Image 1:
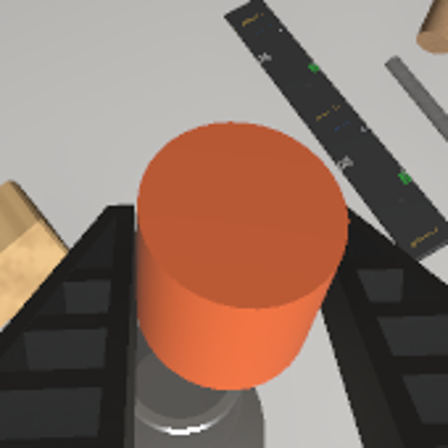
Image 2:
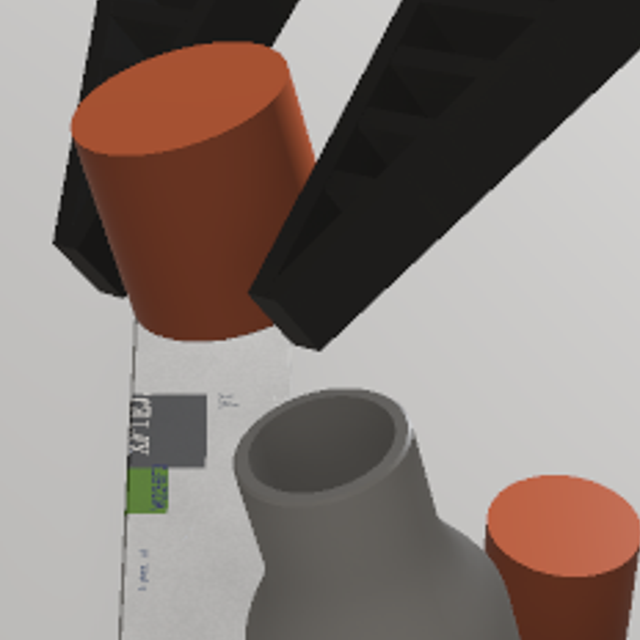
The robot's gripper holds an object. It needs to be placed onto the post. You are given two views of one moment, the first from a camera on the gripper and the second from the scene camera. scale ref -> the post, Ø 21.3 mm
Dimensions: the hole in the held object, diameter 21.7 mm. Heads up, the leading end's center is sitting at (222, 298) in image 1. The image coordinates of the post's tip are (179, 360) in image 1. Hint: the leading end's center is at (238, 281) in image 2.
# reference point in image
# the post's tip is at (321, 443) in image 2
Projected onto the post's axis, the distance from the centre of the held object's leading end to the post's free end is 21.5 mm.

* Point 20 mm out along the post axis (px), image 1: (180, 300)
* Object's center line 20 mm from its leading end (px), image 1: (238, 223)
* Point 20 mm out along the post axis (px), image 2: (279, 304)
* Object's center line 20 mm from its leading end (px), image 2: (189, 128)
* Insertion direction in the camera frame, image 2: [0.26, 0.82, 0.52]
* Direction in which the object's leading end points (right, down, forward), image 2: [0.28, 0.84, 0.47]
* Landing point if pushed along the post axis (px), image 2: (284, 429)
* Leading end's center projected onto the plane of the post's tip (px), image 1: (215, 362)

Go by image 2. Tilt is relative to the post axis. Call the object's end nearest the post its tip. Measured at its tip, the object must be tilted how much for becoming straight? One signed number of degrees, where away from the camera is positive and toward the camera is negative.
+3°

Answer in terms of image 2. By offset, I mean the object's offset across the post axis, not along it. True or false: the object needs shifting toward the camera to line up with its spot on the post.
True

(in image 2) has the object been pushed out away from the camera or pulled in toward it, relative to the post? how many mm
pushed out away from the camera, 4.7 mm

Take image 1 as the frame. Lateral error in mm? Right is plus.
5.9 mm

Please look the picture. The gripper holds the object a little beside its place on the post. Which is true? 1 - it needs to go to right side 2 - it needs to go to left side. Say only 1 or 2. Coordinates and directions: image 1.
2
